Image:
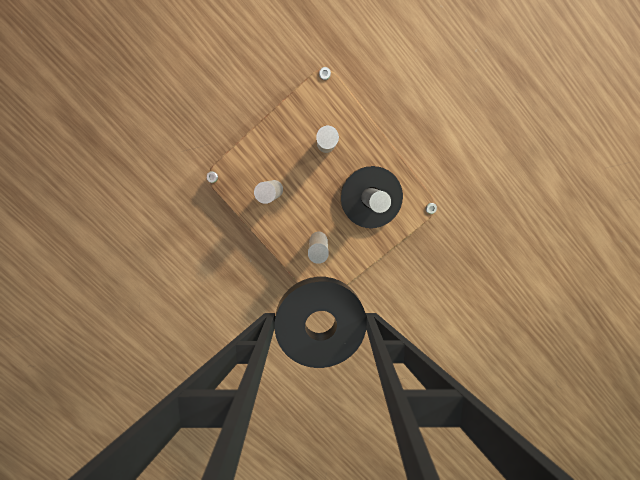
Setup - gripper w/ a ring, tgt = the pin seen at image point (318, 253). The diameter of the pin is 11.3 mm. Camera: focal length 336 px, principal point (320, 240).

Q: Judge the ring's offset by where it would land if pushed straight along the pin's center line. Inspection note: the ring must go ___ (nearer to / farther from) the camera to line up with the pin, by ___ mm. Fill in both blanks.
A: Nearer to, 18.1 mm
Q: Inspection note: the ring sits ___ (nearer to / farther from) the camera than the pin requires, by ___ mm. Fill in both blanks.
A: Farther from, 18.1 mm
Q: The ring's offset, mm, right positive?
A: 1.0 mm
